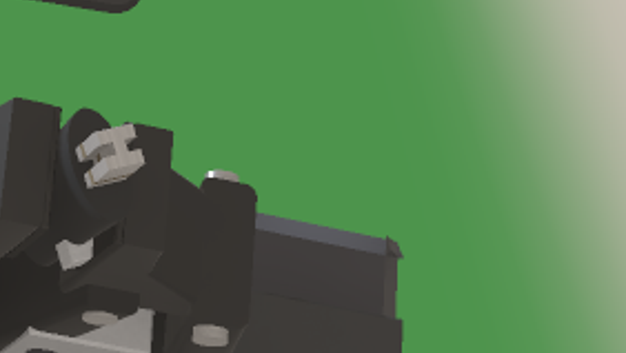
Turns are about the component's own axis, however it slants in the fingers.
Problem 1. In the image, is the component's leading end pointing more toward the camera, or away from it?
Toward

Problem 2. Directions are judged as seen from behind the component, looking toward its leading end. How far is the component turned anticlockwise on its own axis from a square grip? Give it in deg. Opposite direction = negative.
-25

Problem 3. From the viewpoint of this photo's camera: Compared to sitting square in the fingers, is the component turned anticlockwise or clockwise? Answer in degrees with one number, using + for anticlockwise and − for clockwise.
25

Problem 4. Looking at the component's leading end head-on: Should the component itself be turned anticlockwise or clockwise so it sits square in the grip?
Clockwise
